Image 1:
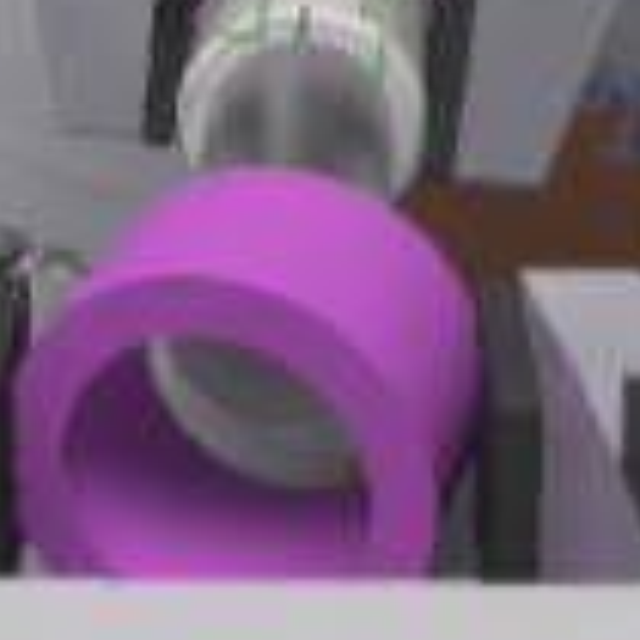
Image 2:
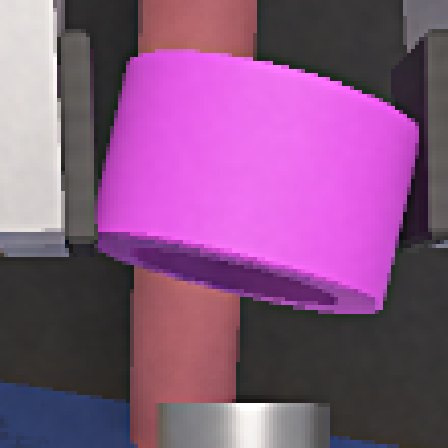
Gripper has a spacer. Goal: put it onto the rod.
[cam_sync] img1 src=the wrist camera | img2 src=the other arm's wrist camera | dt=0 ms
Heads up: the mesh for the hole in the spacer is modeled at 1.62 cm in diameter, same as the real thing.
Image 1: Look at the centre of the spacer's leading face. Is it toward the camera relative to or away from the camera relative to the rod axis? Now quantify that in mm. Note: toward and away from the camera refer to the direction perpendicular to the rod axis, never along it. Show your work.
Image 1: leading end at (286, 355), rod at (277, 327)
Image 2: leading end at (234, 277), rod at (243, 405)
Let g be the gap along the axis, d the offset away from image 1's camera, and s the offset to the right in image 1
s ≈ 0.7 mm
In image 1 it looks 1.5 mm out along the axis: 0.48 g + 0.88 d = 1.5
In image 2 it looks 9.6 mm out along the axis: 1.0 g - 0.03 d = 9.6
Solving: g = 9.5 mm, d = -3.5 mm
Answer: Toward, 3.5 mm
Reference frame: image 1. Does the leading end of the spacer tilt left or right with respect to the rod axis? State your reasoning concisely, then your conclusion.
Leading end at (286, 355)
10 mm back along its center line: (233, 447)
If it were straight, that would be at (276, 452)
The difference has a component of 43.0 px left
At about 19.53 px/mm, that's 43.0 / 19.53 = 2.2 mm
Its back end leans asin(2.2 / 10) = 13° that way, so its leading end points right
Answer: Right
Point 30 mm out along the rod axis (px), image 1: (242, 633)
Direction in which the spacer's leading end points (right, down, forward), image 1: [0.27, -0.28, 0.92]
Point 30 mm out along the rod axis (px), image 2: (245, 17)
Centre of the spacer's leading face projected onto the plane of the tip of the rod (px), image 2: (233, 403)
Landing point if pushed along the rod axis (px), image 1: (294, 276)
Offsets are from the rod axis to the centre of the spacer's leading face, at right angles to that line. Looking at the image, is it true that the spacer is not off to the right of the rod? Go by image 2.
Yes
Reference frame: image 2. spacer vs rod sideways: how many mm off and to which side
0.7 mm, left
